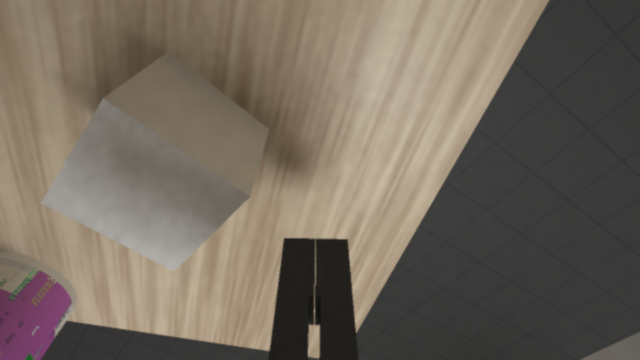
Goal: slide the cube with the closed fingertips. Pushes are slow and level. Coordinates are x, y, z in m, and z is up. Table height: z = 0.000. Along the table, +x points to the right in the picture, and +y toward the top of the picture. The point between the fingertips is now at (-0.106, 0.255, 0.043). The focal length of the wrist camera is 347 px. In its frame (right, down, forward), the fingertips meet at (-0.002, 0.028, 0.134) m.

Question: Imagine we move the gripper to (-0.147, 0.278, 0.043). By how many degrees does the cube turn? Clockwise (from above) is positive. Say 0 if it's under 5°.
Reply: 0

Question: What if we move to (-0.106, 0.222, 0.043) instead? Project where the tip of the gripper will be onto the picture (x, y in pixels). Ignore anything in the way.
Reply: (316, 306)

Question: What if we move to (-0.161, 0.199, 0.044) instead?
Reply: (201, 336)
